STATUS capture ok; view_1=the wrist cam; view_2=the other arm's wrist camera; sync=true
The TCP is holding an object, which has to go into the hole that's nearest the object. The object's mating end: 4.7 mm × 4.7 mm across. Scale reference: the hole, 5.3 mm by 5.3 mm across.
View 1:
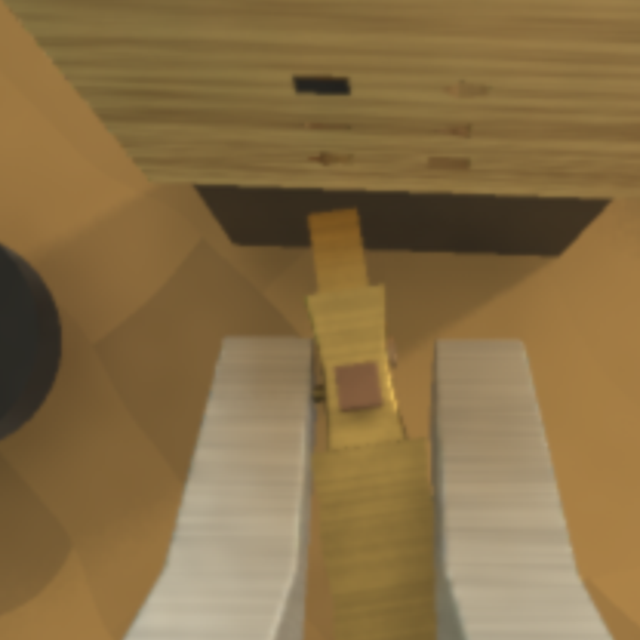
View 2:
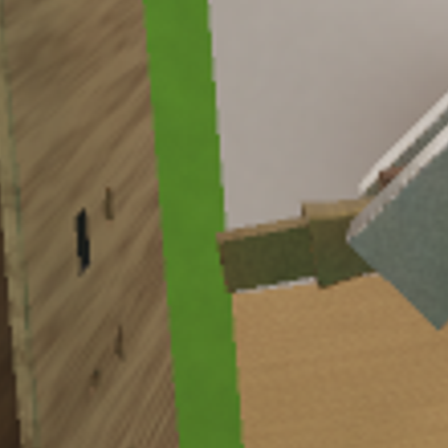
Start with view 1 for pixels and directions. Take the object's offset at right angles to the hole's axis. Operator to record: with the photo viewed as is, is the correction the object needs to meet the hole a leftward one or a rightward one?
Leftward

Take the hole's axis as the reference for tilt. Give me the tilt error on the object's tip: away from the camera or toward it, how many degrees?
Away from the camera, 6.1°

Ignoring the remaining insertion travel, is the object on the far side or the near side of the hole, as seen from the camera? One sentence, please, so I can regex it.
It is on the far side.

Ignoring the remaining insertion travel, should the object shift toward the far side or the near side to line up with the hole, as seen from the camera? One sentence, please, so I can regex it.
It should shift toward the near side.

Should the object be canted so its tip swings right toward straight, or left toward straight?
Right

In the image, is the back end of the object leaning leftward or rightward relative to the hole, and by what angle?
Rightward, 10.1°

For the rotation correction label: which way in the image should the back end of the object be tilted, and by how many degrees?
Left, 10.1°
